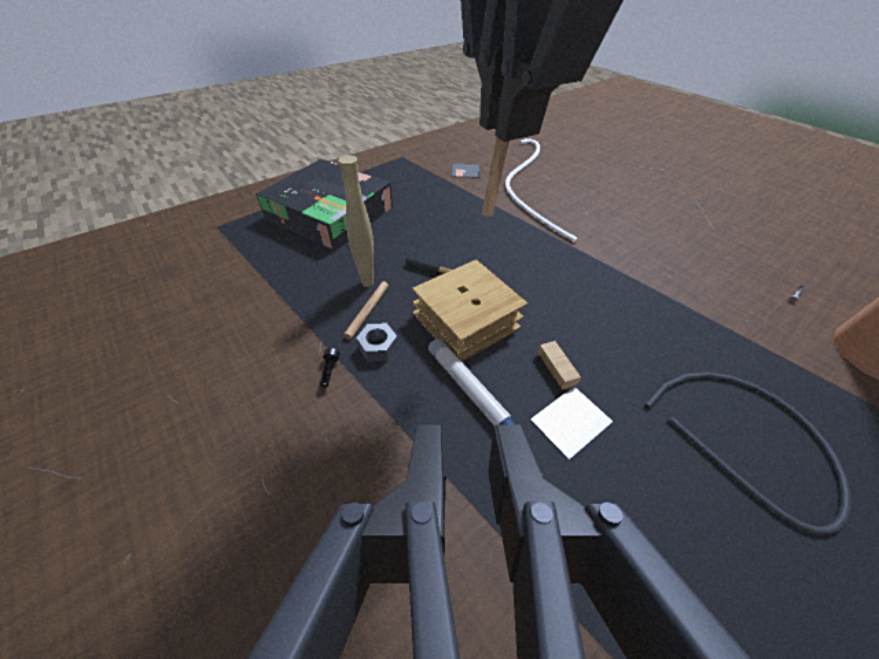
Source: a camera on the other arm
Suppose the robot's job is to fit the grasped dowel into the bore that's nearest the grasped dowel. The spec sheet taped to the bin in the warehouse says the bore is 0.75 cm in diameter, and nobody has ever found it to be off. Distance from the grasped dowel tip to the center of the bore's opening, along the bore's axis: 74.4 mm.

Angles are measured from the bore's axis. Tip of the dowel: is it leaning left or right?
Left.
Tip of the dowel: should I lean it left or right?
Right.
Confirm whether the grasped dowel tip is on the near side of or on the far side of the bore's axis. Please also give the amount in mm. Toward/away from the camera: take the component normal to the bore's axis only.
0.5 mm to the near side
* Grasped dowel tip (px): (487, 213)
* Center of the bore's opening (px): (476, 301)
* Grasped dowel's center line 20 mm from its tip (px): (494, 180)
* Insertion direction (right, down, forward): [-0.01, 0.65, 0.76]
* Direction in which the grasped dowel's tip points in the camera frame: [-0.07, 0.66, 0.75]
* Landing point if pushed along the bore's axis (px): (474, 302)
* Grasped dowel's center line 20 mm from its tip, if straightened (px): (492, 180)
